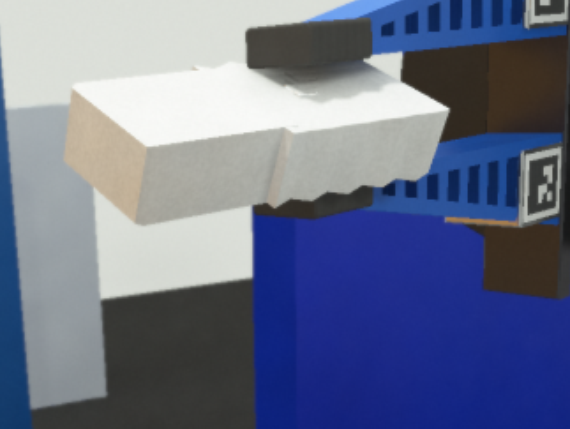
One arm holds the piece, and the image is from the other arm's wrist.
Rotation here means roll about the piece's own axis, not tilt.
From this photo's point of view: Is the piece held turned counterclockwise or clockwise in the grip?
Clockwise
